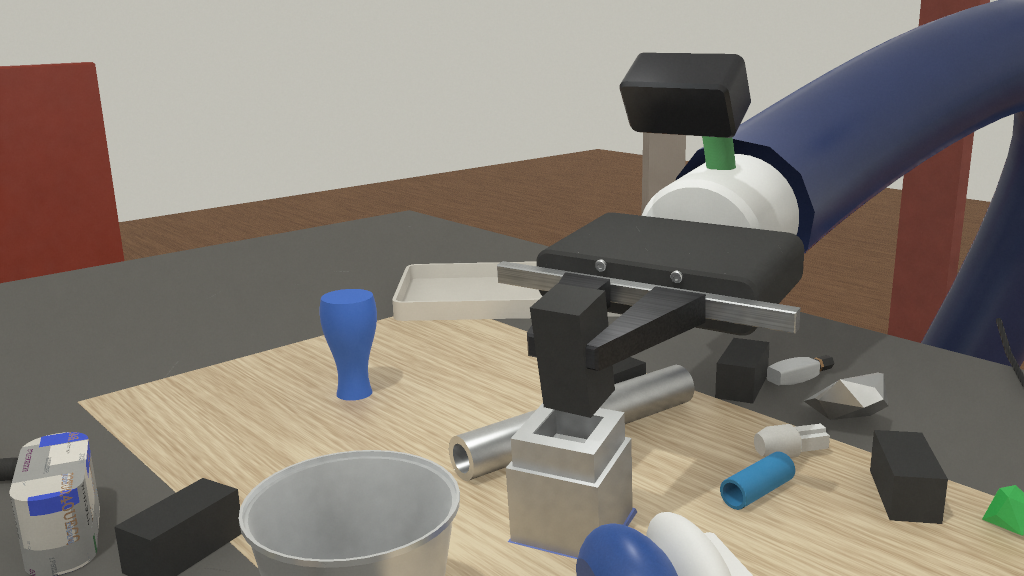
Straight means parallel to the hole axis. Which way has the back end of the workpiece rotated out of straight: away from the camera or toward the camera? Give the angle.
Toward the camera, 5°
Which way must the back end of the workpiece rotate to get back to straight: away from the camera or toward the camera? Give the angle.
Away from the camera, 5°
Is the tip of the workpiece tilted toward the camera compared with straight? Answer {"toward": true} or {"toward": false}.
{"toward": false}
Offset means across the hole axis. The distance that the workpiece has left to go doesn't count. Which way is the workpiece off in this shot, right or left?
It's off to the right.
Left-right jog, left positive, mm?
5 mm
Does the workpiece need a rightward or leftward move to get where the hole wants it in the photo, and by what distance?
Leftward, 5 mm
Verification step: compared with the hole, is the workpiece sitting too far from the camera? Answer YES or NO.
NO
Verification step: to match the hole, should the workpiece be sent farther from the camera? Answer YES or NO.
YES
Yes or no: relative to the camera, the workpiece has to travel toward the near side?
No
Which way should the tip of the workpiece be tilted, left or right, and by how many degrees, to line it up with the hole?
Left, 4 degrees
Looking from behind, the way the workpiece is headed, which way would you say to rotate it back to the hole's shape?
Counterclockwise.
